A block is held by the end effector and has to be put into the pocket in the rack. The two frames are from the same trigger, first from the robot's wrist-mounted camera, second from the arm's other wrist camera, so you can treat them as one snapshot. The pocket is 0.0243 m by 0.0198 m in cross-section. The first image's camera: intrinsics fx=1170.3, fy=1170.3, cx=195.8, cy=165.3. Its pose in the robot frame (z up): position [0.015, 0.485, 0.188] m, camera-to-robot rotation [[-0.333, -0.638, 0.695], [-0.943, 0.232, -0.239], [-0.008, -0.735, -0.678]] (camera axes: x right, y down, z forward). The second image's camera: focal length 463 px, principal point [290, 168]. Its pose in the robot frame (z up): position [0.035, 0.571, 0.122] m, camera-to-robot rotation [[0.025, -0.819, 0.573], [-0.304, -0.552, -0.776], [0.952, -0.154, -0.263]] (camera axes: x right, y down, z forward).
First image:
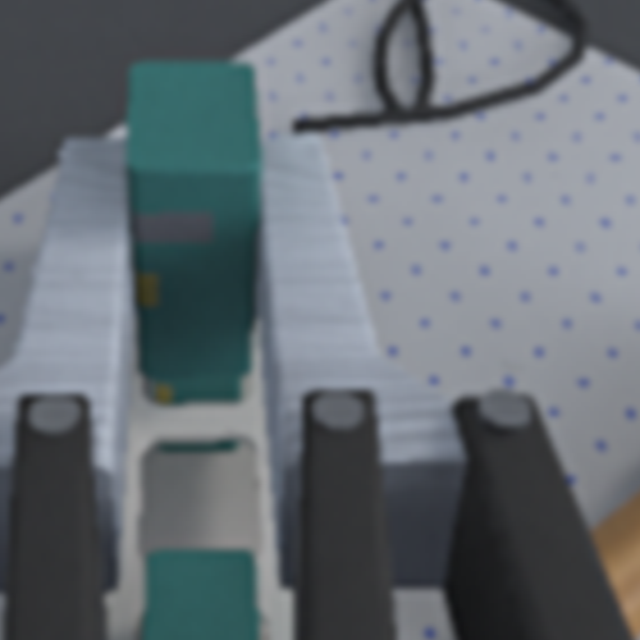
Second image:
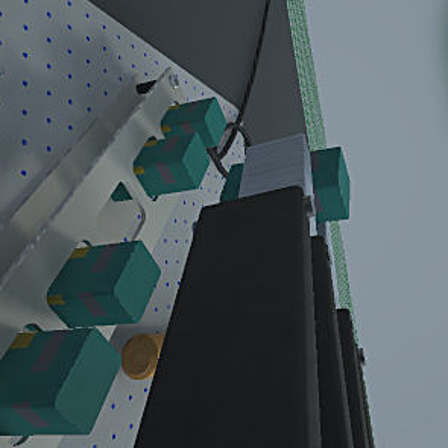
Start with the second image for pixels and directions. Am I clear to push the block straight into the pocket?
Yes. It's lined up and straight, so slide it straight in.
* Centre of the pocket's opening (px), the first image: [199, 497]
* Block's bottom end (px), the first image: [194, 320]
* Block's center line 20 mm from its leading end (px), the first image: [193, 218]
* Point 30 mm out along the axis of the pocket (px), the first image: [197, 384]
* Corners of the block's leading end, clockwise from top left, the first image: [140, 268], [247, 267], [253, 378], [137, 379]
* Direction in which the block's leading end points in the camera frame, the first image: [0.00, 0.74, 0.67]
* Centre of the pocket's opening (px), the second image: [123, 218]
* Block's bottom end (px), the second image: [233, 198]
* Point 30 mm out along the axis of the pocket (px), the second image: [199, 207]
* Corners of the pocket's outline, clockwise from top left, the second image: [123, 175], [148, 215], [122, 263], [92, 222]
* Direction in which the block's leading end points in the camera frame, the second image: [-0.95, 0.15, 0.26]
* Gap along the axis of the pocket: 42 mm
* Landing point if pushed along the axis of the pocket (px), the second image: [124, 214]
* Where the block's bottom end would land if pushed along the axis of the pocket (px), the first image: [197, 487]
